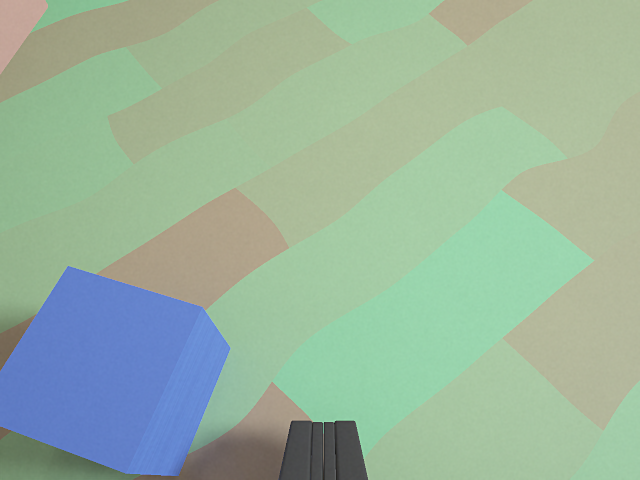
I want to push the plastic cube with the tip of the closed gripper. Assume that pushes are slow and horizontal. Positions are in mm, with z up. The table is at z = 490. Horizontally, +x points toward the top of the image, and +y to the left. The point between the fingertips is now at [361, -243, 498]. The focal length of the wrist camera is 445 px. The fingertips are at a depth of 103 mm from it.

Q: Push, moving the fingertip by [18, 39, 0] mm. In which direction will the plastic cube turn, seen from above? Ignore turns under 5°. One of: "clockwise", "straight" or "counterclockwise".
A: counterclockwise
